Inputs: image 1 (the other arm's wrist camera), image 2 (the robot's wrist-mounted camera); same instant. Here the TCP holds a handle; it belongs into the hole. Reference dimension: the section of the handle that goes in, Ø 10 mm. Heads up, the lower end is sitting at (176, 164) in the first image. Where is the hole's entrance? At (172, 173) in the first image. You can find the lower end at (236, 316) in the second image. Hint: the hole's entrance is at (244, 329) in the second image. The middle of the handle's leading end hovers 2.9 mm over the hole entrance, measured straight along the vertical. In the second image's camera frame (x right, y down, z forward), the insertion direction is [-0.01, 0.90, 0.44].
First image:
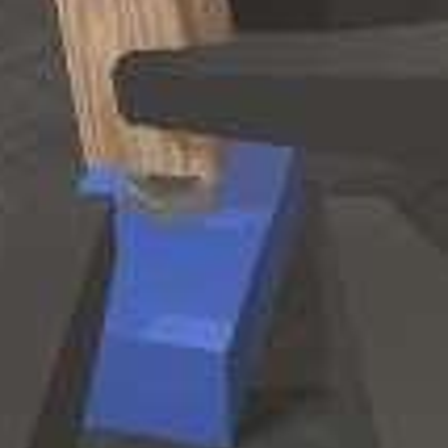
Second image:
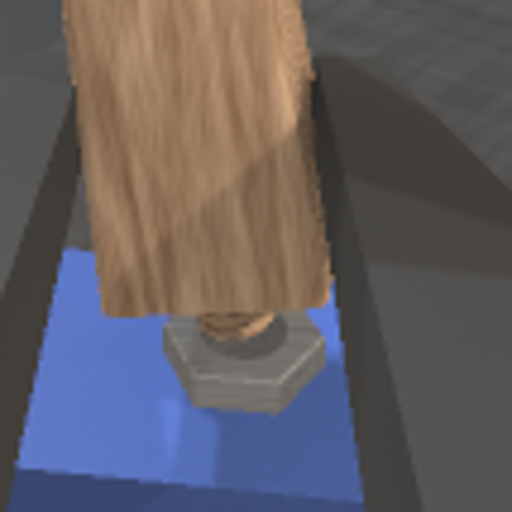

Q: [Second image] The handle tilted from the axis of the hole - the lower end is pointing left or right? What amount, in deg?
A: right, 9 deg
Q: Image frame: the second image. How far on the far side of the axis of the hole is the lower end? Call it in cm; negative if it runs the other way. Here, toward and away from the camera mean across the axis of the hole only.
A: -0.11
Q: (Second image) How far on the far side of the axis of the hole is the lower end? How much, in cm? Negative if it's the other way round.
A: -0.11
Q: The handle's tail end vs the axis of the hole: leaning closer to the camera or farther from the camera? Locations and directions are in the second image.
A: farther
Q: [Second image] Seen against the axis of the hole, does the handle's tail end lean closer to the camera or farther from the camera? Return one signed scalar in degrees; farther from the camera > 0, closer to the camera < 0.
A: 4
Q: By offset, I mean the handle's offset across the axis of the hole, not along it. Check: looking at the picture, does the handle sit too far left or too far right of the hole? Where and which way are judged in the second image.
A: Too far left
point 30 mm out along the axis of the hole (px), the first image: (163, 38)
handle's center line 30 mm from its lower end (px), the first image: (151, 40)
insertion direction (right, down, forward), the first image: [0.02, 0.81, 0.58]
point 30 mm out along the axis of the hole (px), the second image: (249, 122)
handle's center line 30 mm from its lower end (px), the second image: (201, 98)
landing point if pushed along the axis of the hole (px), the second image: (236, 335)
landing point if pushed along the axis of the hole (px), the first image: (177, 176)
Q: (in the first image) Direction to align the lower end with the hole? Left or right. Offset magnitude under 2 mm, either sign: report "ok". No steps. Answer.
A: ok
